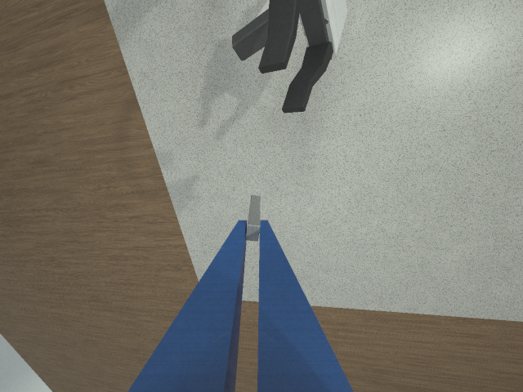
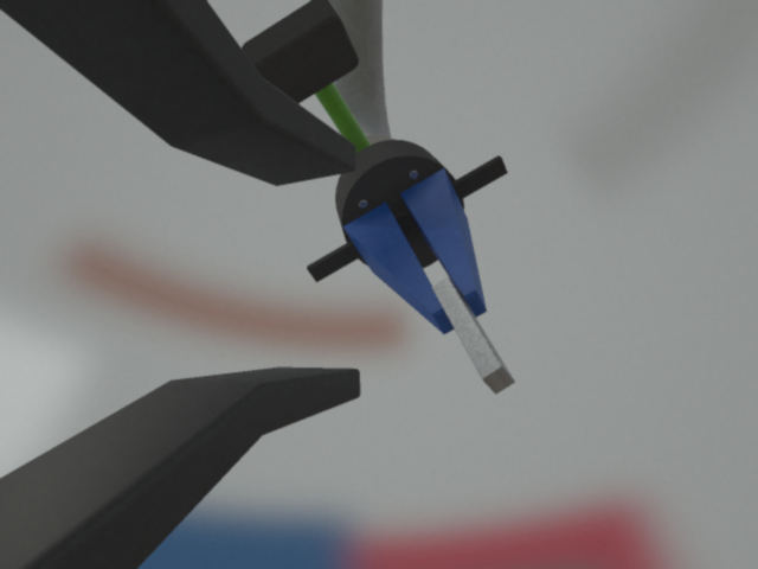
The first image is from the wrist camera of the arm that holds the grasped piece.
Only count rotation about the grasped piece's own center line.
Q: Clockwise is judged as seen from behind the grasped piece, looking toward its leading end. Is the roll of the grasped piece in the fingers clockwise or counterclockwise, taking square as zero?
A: clockwise

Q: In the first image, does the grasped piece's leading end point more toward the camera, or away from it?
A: away
